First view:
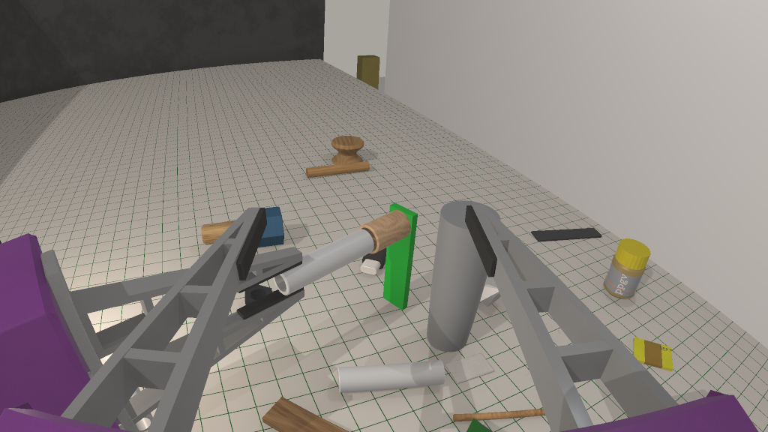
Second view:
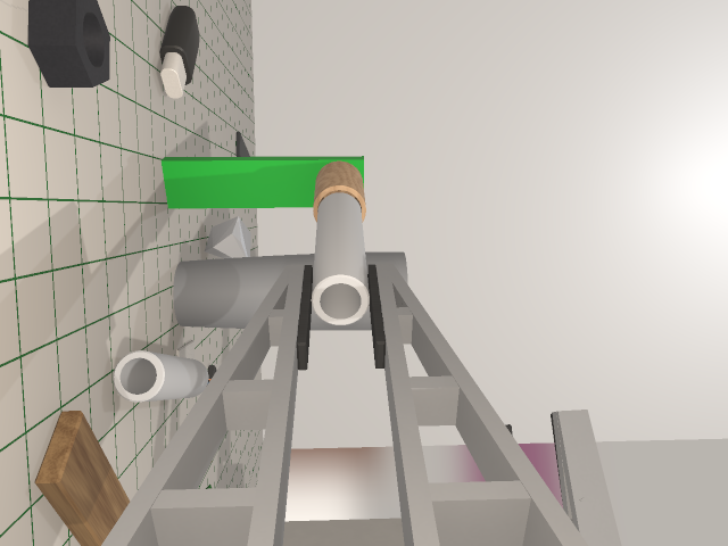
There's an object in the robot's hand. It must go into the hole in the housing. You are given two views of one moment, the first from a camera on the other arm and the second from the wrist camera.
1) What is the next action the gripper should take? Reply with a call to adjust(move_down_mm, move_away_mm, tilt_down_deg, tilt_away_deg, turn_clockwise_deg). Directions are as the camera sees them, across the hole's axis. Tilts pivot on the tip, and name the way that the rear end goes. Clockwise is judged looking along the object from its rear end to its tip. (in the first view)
adjust(0.0, -0.1, 0, 0, 0)
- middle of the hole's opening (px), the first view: [367, 239]
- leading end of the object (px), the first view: [365, 241]
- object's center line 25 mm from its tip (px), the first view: [332, 257]
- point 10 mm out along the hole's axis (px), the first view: [355, 245]
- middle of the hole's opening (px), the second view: [339, 211]
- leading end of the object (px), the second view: [339, 213]
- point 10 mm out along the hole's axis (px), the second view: [339, 222]
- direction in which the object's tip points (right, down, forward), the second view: [-0.04, -0.46, 0.89]
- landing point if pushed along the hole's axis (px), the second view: [339, 211]
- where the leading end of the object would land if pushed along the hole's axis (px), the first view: [367, 239]
